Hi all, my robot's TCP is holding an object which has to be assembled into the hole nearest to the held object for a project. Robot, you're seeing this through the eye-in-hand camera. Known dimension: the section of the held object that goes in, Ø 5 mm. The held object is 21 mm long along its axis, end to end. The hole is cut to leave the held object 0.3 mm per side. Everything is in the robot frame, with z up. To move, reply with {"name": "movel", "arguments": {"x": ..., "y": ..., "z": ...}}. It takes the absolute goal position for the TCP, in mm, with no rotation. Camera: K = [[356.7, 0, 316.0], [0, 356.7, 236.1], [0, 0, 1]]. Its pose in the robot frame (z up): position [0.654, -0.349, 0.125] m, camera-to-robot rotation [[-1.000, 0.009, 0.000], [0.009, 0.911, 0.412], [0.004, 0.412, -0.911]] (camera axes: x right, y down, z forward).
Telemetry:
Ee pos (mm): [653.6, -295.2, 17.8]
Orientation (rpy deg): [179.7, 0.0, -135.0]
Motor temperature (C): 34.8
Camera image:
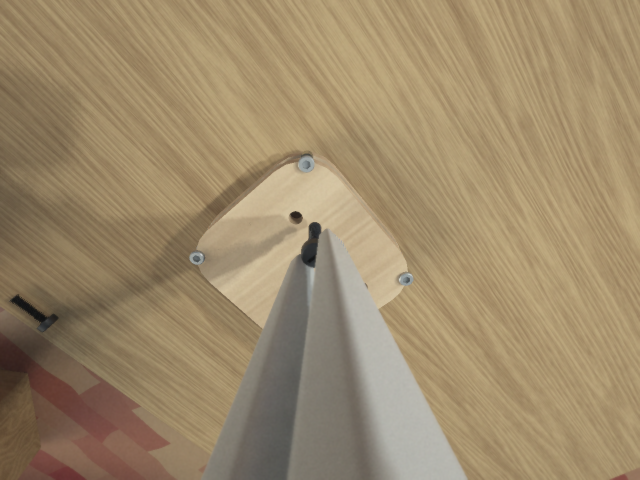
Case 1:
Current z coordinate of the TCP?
17.8 mm
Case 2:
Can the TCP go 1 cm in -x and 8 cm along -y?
{"name": "movel", "arguments": {"x": 643.6, "y": -375.2, "z": 17.8}}
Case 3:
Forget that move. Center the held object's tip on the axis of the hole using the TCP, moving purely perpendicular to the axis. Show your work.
Now at [653.6, -295.2, 17.8]
Move by [7.5, -0.9, 0.0]
x: 653.6 + 7.5 = 661.1
y: -295.2 - 0.9 = -296.1
z: 17.8 + 0.0 = 17.8
Final answer: {"name": "movel", "arguments": {"x": 661.1, "y": -296.1, "z": 17.8}}
